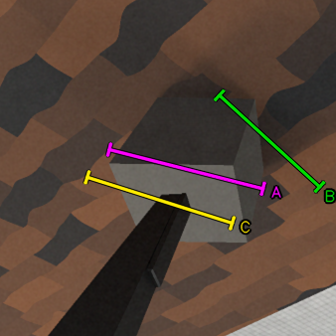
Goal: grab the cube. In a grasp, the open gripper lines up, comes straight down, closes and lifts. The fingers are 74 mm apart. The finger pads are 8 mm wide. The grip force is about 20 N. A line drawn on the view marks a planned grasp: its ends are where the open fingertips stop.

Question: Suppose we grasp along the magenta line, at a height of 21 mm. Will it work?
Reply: Yes
